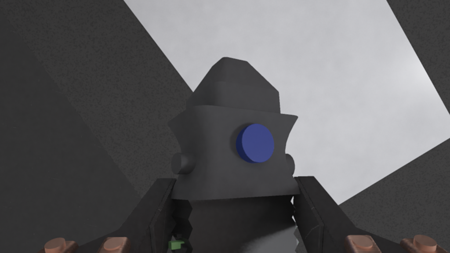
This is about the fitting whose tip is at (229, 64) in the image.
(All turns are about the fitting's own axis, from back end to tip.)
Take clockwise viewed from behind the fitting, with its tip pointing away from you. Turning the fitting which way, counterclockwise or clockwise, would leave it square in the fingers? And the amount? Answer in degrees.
counterclockwise, 30.7°
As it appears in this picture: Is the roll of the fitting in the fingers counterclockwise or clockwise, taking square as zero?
clockwise
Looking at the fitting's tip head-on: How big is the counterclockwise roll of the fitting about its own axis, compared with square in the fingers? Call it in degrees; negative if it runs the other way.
+30.7
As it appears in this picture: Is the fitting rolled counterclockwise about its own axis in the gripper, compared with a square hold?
no
